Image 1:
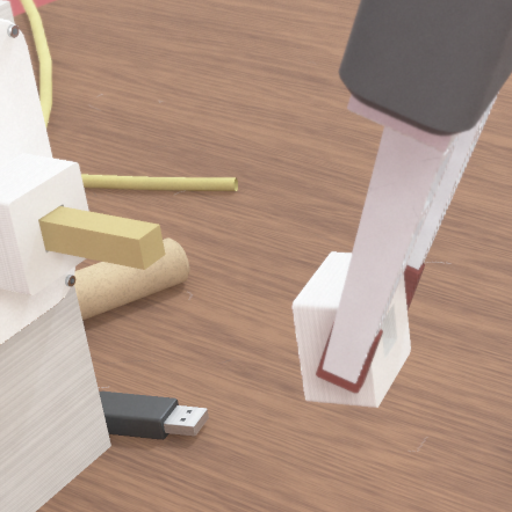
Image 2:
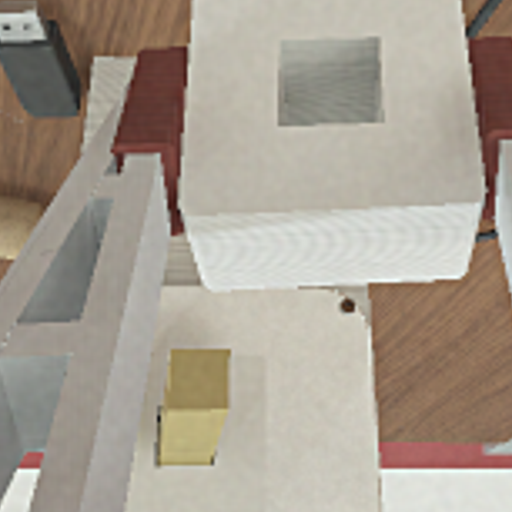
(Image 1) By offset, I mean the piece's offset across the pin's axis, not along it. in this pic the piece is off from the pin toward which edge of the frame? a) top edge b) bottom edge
b

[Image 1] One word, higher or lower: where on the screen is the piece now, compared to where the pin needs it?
lower

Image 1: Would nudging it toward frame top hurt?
No

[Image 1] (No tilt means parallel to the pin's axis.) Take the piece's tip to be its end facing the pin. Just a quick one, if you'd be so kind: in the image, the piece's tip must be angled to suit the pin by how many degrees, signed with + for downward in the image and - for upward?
-6°

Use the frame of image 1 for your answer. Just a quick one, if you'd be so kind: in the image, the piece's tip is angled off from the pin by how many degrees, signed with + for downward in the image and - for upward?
+6°

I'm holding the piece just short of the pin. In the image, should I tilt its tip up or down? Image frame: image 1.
Up

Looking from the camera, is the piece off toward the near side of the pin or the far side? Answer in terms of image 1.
Near side

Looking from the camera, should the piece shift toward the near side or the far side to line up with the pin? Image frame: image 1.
Far side

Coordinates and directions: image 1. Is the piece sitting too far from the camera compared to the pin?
No

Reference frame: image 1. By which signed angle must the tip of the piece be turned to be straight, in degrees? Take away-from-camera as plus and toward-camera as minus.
+9°
